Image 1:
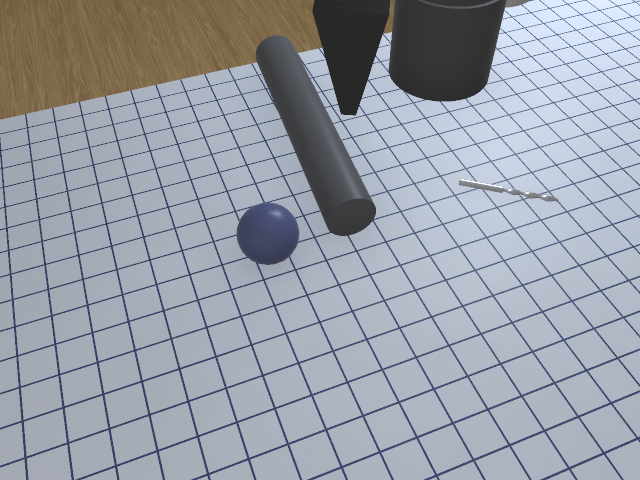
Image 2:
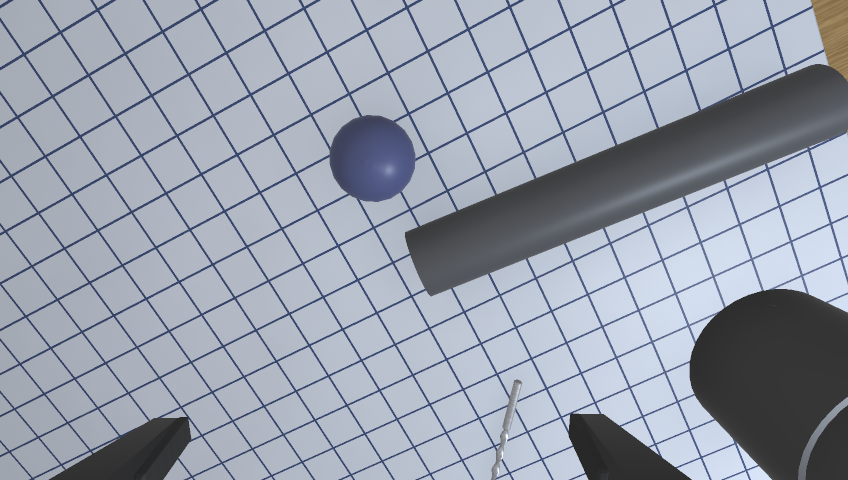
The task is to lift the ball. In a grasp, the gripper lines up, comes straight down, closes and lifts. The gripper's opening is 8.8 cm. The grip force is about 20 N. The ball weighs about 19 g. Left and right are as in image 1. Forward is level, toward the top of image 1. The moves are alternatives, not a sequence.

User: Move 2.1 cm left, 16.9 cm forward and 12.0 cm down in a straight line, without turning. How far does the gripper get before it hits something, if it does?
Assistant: About 19.3 cm

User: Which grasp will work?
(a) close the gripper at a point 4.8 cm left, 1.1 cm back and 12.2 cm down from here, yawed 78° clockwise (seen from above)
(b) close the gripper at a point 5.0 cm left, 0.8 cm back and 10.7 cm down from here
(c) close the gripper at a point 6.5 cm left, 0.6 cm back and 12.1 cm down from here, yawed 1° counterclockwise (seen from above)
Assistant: (a)

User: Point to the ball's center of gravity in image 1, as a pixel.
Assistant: [268, 233]
